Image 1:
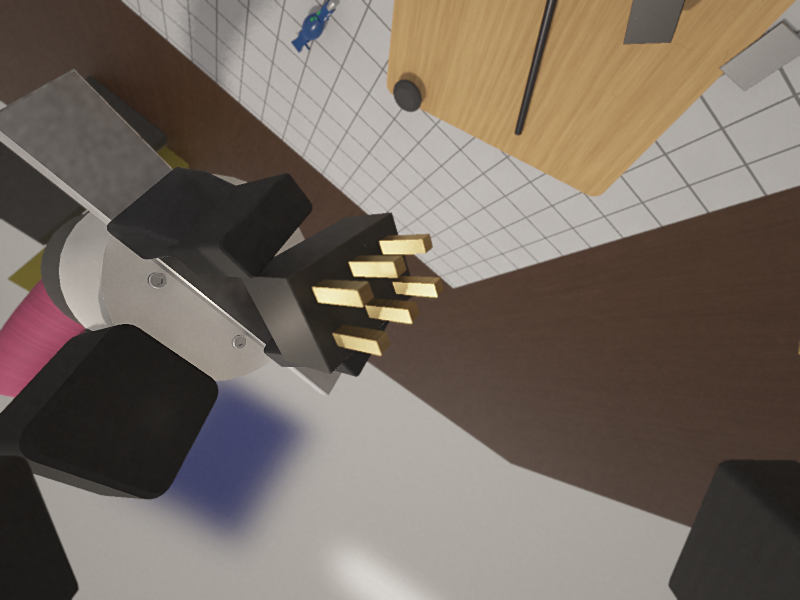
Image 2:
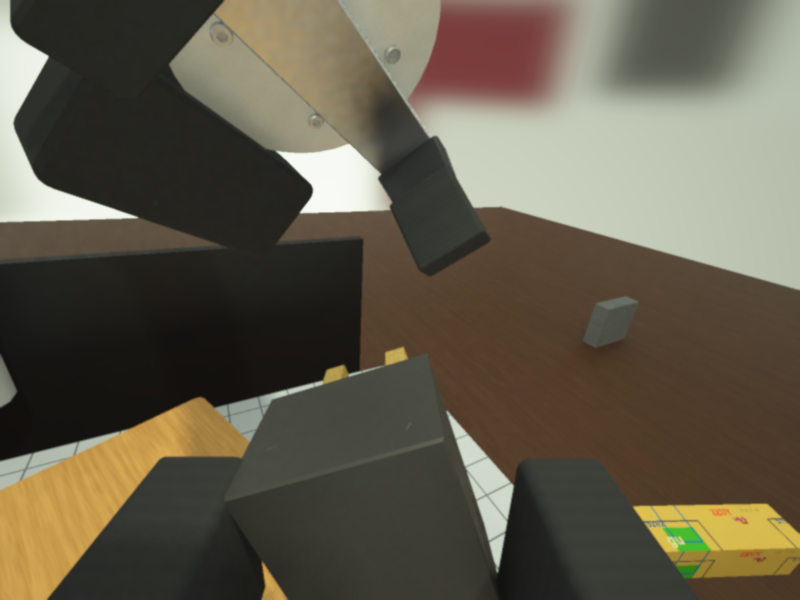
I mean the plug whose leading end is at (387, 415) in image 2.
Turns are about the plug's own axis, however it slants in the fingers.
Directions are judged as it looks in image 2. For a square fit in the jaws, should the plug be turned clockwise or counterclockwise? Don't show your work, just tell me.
clockwise

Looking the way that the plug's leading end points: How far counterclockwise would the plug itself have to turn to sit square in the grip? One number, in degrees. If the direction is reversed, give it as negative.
-20

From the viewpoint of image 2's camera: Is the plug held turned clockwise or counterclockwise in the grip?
counterclockwise

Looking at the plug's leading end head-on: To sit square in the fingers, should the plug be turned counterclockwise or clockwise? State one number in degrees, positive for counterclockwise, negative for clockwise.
+20
